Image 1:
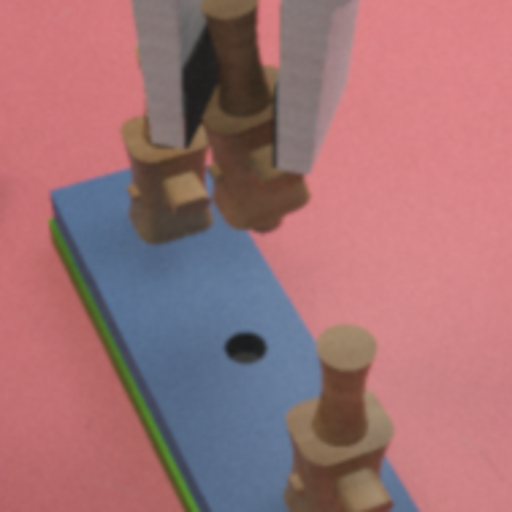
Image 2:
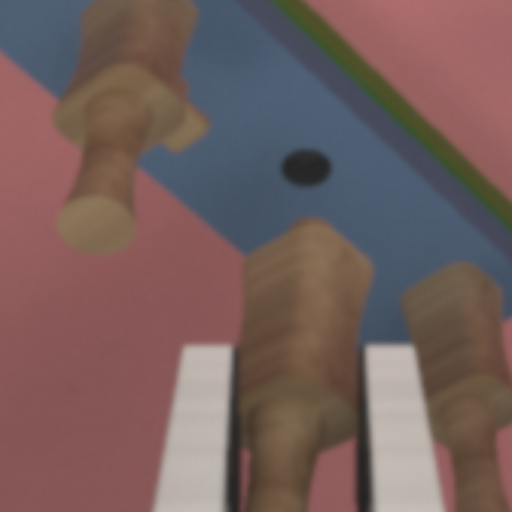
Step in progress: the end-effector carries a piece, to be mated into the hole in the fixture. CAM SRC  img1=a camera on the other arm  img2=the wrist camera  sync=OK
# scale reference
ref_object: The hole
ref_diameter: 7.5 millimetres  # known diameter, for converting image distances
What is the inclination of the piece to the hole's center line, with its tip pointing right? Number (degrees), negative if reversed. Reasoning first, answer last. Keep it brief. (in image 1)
Tip at (265, 220)
30 mm back along its center line: (242, 82)
If it were straight, that would be at (266, 79)
The difference has a component of 23.7 px left
At about 6.46 px/mm, that's 23.7 / 6.46 = 3.7 mm
Its rear end leans asin(3.7 / 30) = 7° that way, so its tip points right
Answer: 7
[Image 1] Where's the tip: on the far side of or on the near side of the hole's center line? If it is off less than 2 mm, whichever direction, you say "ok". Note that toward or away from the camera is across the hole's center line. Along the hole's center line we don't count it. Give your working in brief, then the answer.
Image 1: tip at (265, 220), hole at (245, 347)
Image 2: tip at (312, 233), hole at (306, 168)
Let g be the gap along the axis, d the offset away from image 1's camera, and s the offset to the right in image 1
s ≈ 3.3 mm
In image 1 it looks 21.9 mm out along the axis: 0.65 g + 0.76 d - 0.01 s = 21.9
In image 2 it looks 8.3 mm out along the axis: 0.68 g - 0.71 d - 0.2 s = 8.3
Solving: g = 22.9 mm, d = 9.3 mm
Answer: Far side
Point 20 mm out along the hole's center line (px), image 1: (245, 270)
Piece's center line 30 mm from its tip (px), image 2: (284, 448)
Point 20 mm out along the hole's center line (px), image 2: (307, 270)
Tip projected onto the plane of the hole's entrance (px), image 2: (310, 118)
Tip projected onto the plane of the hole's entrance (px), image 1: (264, 310)
